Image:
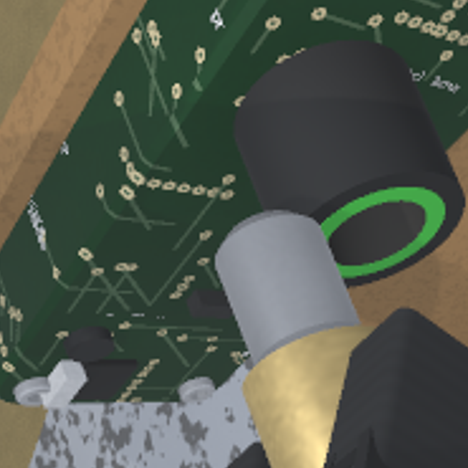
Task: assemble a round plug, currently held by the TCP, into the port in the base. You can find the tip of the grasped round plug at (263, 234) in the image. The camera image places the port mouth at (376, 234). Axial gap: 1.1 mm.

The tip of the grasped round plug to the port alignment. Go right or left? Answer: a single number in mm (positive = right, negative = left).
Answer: 10.2

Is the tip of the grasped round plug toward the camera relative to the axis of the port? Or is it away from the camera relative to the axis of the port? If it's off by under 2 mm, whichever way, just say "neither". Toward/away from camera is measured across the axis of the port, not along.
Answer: toward

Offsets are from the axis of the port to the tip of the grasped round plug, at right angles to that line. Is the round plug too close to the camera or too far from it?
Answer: Too close

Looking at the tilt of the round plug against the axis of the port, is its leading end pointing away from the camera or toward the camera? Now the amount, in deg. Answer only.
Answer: 0.5 deg toward
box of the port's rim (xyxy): [325, 200, 426, 265]
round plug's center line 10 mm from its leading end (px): (301, 329)
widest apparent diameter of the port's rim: 108 px
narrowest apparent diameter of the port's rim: 54 px
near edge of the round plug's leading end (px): (253, 215)
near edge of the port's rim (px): (368, 206)
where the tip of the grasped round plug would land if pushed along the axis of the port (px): (259, 224)
